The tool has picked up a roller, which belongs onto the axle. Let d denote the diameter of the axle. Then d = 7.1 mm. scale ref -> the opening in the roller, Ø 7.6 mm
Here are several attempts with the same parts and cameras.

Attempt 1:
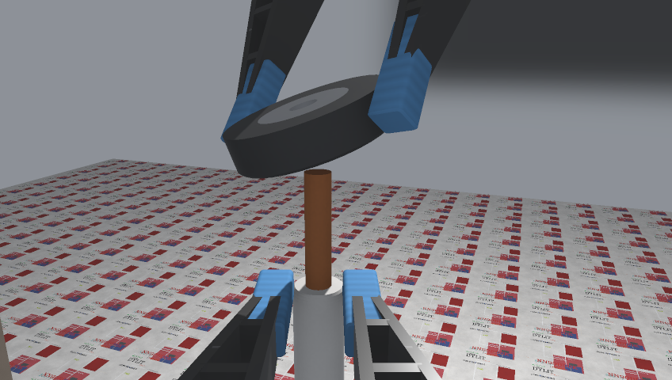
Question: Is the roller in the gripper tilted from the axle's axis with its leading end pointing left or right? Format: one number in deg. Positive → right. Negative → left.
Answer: 19
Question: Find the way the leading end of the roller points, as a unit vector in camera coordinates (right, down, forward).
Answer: [0.32, 0.89, 0.33]

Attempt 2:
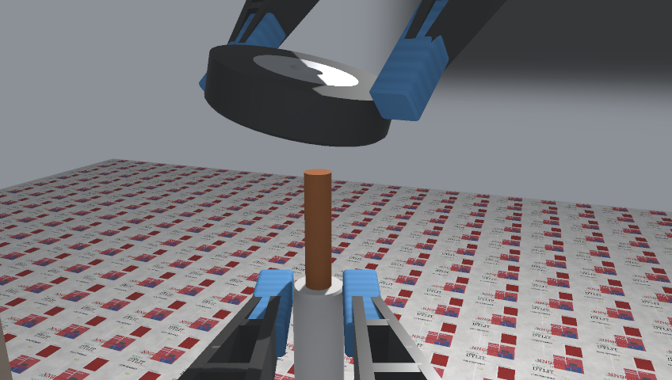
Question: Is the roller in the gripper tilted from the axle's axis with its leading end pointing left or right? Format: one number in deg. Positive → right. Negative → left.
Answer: -12
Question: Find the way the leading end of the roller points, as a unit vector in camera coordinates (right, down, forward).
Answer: [-0.22, 0.89, 0.39]

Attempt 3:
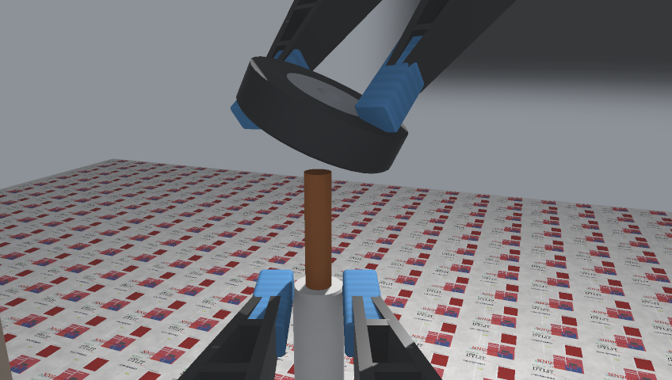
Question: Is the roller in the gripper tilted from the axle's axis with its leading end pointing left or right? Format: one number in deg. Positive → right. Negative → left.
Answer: -24
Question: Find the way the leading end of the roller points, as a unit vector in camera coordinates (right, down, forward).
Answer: [-0.42, 0.84, 0.35]
